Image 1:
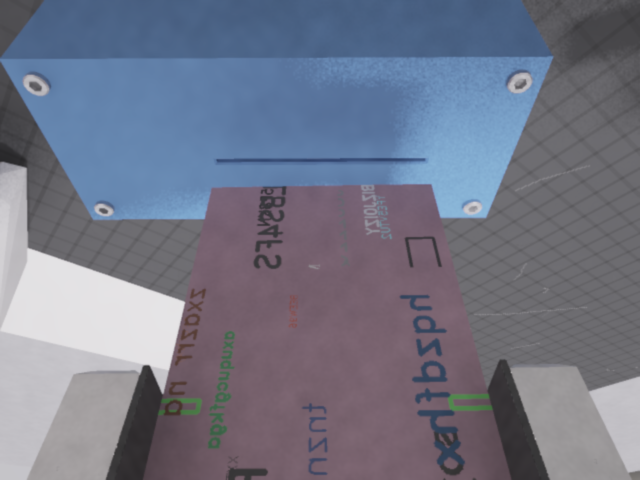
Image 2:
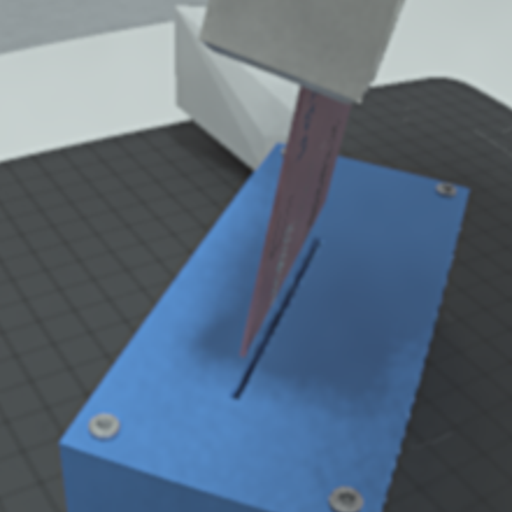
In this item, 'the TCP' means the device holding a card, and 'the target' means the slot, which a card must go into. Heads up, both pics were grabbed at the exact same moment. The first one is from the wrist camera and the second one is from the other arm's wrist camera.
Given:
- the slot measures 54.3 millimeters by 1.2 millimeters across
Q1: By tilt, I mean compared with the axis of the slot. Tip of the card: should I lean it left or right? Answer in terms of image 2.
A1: Right.

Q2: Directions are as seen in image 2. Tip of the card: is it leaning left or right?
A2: Left.
